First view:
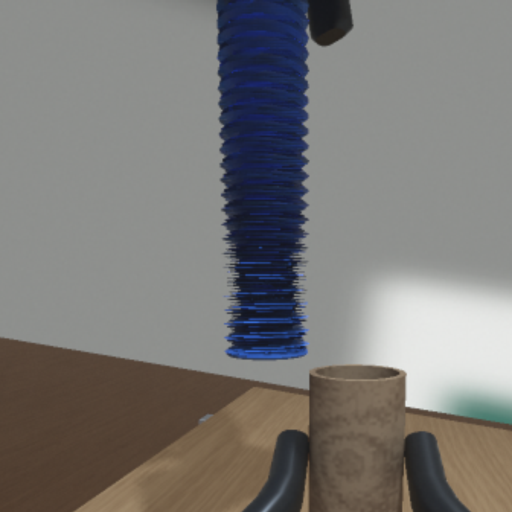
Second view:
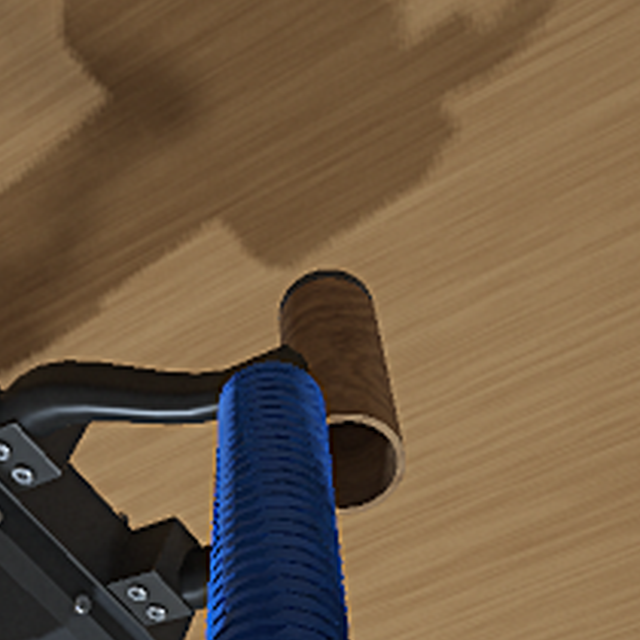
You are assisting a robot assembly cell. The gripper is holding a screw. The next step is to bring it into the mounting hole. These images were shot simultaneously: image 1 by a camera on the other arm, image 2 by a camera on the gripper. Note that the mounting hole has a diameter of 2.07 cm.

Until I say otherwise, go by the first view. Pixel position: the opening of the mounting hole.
(357, 371)

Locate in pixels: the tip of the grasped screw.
(267, 354)

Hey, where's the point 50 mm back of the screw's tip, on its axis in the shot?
(264, 131)

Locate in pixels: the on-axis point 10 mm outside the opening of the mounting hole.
(358, 331)

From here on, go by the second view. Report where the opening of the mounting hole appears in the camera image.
(345, 466)

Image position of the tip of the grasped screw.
(271, 406)

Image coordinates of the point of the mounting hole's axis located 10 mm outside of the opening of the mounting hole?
(348, 495)

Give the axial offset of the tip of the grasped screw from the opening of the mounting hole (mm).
4.5 mm

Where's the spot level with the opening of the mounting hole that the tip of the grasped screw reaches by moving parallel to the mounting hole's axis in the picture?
(271, 394)

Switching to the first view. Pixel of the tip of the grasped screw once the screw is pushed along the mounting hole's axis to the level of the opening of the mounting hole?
(267, 373)

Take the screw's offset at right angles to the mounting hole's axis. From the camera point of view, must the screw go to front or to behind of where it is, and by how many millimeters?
To behind, 1.8 mm

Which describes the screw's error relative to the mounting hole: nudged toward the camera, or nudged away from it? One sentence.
It's nudged toward the camera.

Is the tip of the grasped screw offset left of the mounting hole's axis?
yes

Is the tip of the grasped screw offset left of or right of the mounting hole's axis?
left

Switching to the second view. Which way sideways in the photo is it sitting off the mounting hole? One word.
left

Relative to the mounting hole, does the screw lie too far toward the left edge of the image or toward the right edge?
It lies too far toward the left edge.
